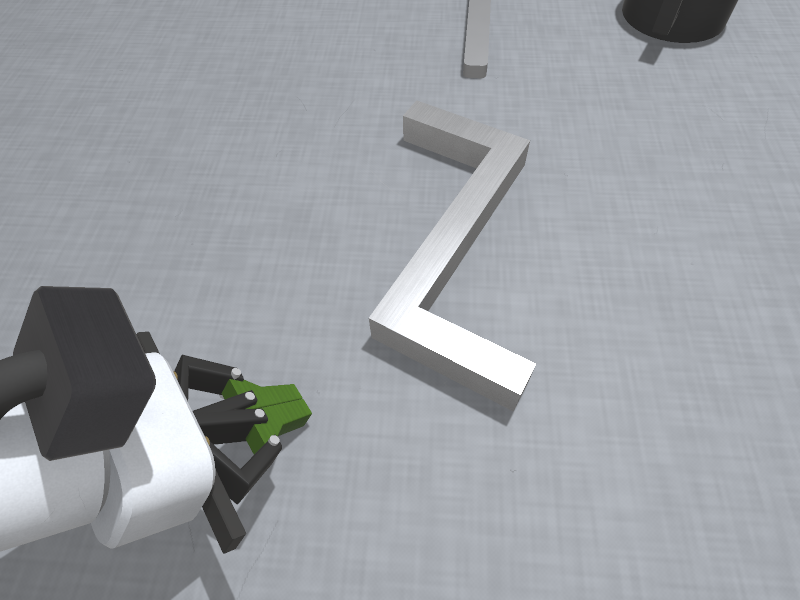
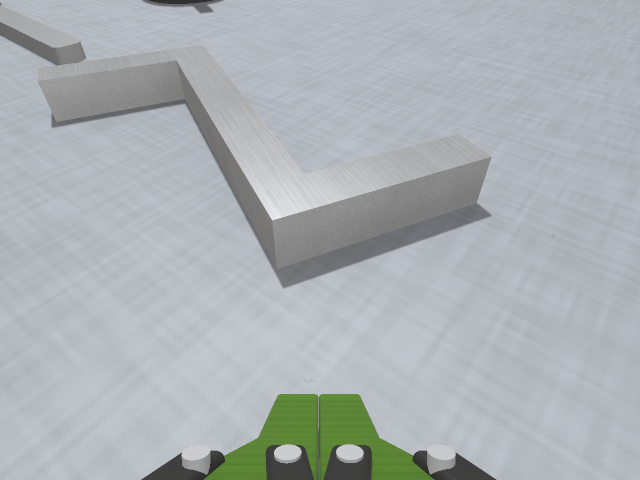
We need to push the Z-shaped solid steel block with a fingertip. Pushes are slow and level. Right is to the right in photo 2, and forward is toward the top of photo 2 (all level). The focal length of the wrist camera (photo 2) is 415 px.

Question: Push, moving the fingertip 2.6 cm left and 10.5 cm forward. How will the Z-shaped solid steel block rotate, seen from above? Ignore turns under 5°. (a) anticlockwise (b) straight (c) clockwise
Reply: b

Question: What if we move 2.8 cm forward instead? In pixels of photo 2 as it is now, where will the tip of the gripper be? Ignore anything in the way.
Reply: (319, 319)
